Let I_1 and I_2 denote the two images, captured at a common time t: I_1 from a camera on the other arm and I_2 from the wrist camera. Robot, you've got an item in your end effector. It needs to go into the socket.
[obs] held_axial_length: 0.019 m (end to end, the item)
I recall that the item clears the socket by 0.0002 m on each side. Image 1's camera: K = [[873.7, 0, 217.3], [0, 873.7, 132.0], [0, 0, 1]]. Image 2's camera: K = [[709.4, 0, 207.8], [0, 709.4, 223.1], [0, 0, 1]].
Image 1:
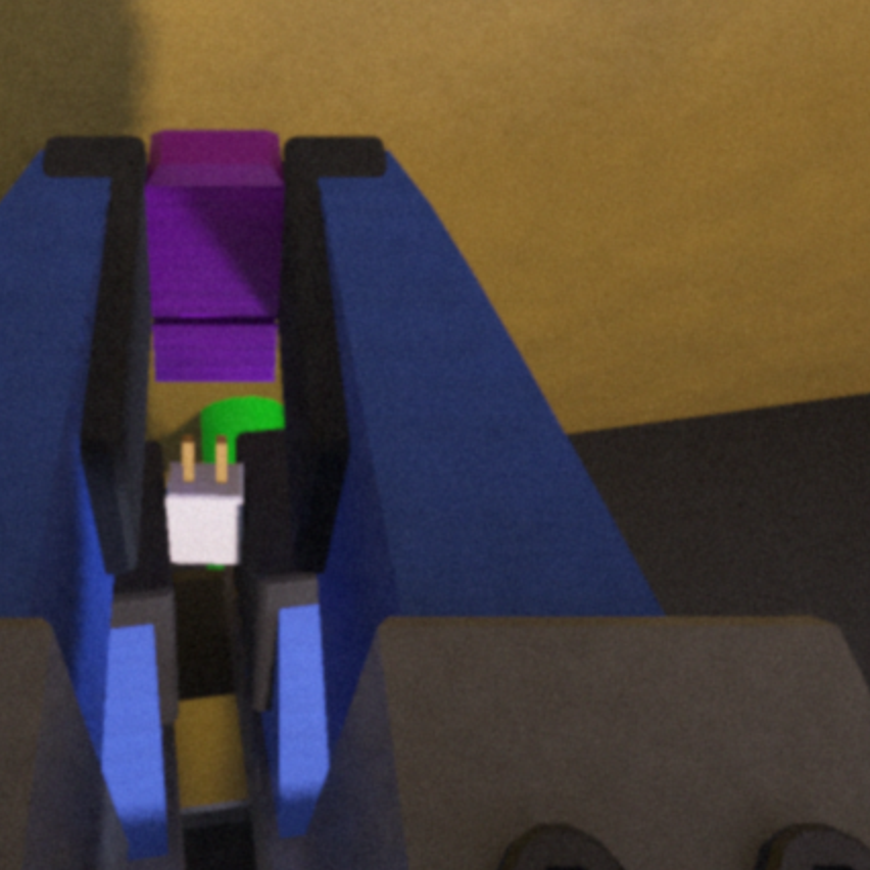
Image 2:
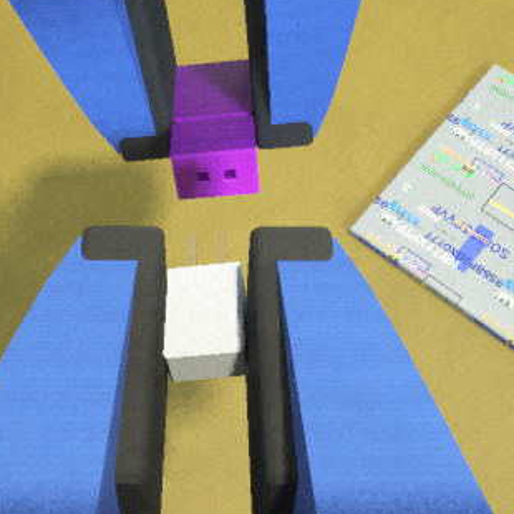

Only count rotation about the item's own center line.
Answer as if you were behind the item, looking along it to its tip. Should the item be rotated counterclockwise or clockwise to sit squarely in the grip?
clockwise
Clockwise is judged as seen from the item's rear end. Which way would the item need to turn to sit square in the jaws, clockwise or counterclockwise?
clockwise
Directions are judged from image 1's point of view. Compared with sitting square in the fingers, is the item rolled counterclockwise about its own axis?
no
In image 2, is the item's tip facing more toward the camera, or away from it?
away
